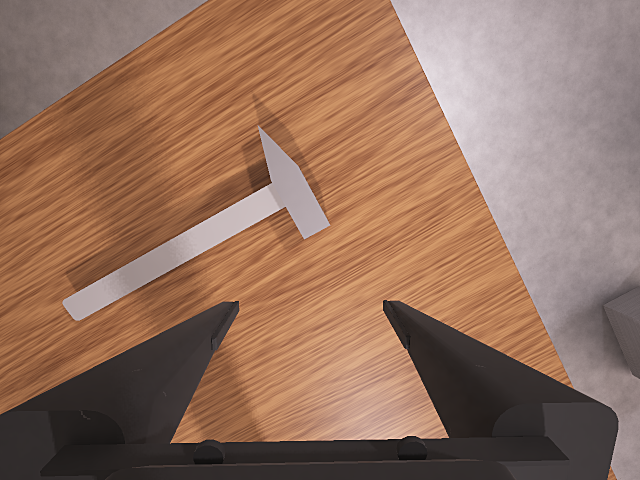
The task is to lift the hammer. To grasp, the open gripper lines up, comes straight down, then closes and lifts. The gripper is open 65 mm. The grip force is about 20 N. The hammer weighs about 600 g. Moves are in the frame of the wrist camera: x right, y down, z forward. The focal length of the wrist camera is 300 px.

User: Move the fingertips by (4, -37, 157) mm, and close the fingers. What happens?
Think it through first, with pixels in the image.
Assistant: Open fingertips: (286, 232) and (353, 232)
Their height above the table: 17 mm
Way in: clear.
The fingers overlap it by 11 mm from their tips.
They only catch its edge, so the first finger pushes it aside.
Answer: A finger catches its edge, and pushes it aside.

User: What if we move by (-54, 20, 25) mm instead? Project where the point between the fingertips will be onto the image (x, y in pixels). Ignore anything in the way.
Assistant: (213, 332)

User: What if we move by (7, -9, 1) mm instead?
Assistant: (327, 285)

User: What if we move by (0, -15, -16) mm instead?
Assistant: (310, 277)

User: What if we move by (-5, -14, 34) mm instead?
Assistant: (304, 268)

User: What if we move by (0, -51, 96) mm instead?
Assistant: (315, 212)

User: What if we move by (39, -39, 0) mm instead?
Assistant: (398, 220)

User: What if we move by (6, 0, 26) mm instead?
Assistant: (323, 294)

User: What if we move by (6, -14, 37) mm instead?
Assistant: (324, 266)
